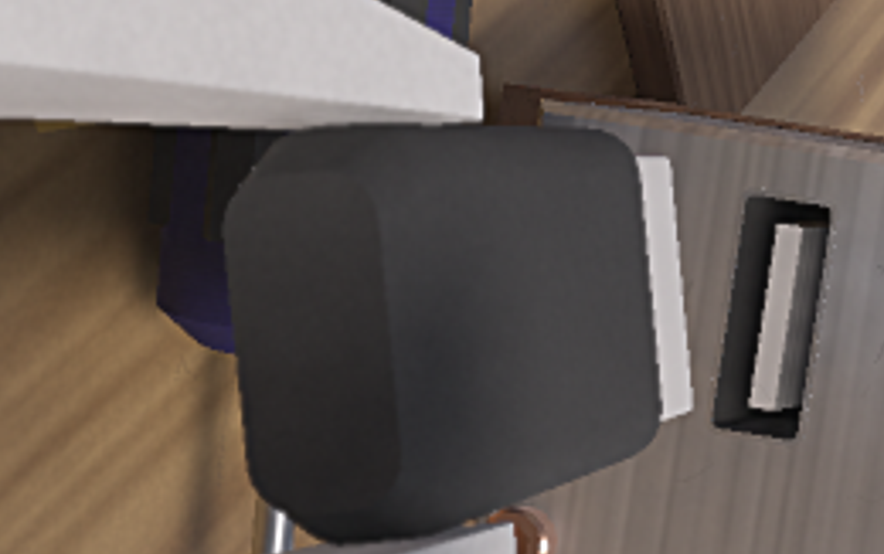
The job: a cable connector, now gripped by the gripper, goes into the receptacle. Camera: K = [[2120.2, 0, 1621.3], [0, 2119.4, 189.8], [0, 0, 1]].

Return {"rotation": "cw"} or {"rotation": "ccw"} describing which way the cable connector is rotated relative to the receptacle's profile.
{"rotation": "ccw"}
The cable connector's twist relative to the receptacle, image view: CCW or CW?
CCW
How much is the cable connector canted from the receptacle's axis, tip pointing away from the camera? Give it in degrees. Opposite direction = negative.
+9
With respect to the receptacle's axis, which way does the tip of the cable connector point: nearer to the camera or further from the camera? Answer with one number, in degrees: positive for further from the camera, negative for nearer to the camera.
+9
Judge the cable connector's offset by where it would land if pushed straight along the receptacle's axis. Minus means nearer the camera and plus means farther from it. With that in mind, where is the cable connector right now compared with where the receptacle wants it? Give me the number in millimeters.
+2 mm
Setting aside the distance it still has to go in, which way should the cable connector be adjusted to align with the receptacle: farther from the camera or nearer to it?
Nearer
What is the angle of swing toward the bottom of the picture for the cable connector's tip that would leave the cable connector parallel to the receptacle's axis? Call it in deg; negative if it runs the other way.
+3
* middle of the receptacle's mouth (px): x=771, y=317
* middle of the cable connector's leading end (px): x=633, y=287
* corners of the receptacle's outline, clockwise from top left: x=746, y=193, x=833, y=207, x=796, y=441, x=710, y=427
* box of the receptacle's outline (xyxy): [710, 193, 833, 441]
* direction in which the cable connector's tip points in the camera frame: [-0.10, -0.02, 0.99]
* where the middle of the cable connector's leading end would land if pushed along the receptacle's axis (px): x=744, y=280
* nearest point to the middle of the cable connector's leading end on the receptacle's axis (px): x=663, y=328
